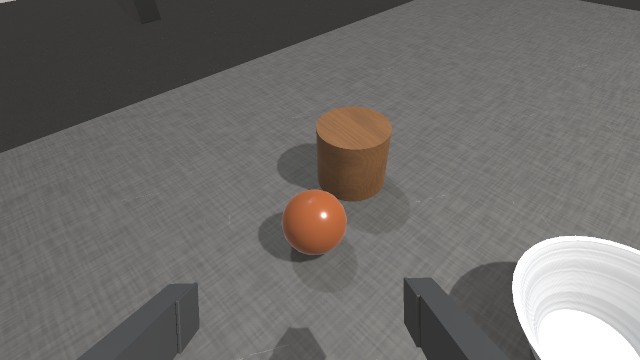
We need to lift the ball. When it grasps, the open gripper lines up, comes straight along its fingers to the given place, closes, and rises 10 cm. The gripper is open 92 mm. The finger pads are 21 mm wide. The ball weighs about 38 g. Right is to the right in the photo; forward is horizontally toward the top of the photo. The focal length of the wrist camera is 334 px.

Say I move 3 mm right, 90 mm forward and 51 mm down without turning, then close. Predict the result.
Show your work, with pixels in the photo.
Open fingertips: (252, 222) and (374, 219)
Their height above the table: 28 mm
Way in: clear.
The fingers overlap it by 21 mm from their tips.
Width at the pads: 48 mm
Once gripped, the pads press on it about 10° from head-on.
Weight: about 38 g
Center of mass: (314, 221)
The pads can hold that.
Answer: It's held firmly, and lifts cleanly.

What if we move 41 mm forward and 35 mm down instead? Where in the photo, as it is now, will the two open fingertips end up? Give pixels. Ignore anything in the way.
(232, 268) and (382, 264)

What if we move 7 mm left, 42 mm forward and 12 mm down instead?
(212, 244) and (375, 240)

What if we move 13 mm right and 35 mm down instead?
(242, 336) and (418, 332)

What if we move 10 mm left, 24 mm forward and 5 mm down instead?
(194, 264) and (373, 259)

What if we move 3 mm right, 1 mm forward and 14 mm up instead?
(196, 286) and (414, 281)

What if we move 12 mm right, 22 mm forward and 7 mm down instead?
(237, 269) and (417, 265)

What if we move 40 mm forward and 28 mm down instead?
(229, 263) and (384, 259)

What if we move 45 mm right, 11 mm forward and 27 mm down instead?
(303, 307) and (478, 303)
